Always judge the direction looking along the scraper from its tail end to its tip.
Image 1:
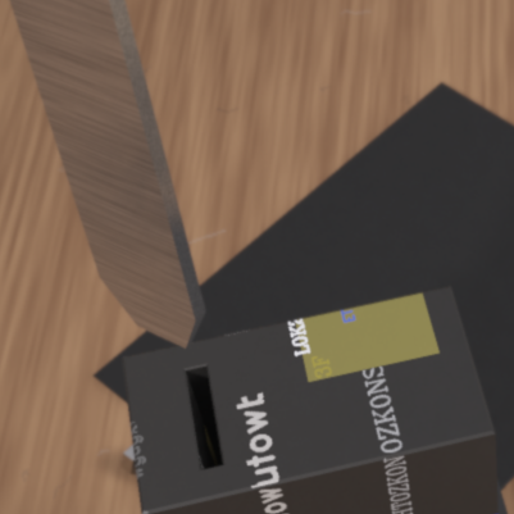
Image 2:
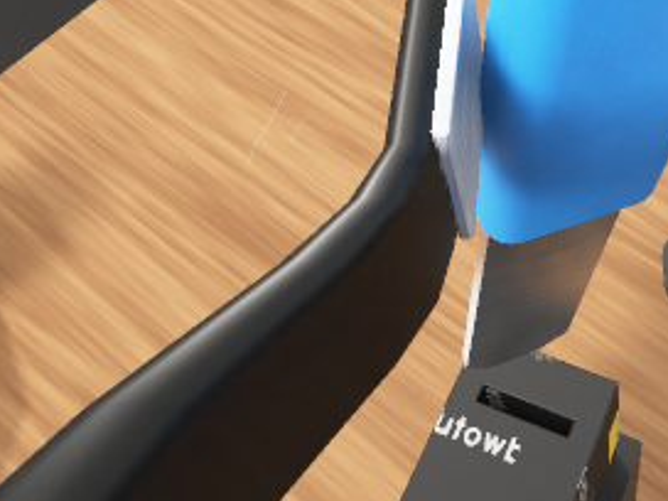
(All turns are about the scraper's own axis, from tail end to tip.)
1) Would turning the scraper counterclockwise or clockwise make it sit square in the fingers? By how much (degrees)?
Clockwise, 22 degrees
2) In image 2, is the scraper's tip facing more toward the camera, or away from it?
Away
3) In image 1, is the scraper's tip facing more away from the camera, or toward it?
Away
